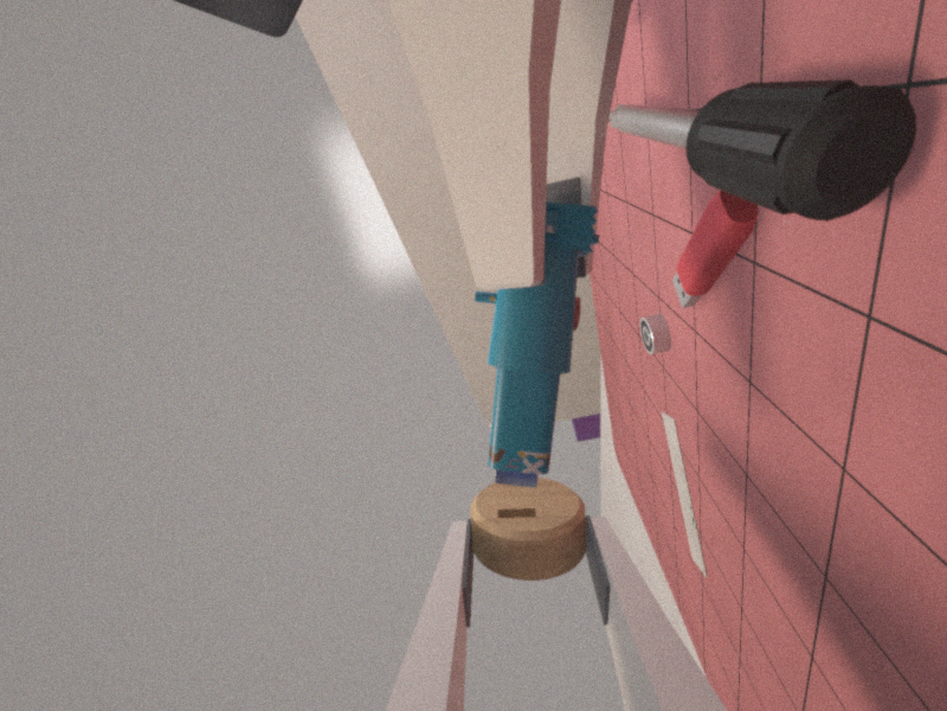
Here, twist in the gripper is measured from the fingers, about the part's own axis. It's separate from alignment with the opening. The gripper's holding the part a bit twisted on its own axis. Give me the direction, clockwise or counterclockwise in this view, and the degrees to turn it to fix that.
Clockwise, 30°
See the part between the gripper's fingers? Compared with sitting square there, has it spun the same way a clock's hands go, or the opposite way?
It has spun the opposite way to a clock's hands, by 30°.
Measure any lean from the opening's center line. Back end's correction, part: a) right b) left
b
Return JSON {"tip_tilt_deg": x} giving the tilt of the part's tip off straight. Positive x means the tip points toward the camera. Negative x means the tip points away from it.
{"tip_tilt_deg": 2}
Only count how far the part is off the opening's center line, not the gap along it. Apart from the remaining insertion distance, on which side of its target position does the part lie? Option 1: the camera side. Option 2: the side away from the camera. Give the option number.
1
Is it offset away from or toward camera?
Toward
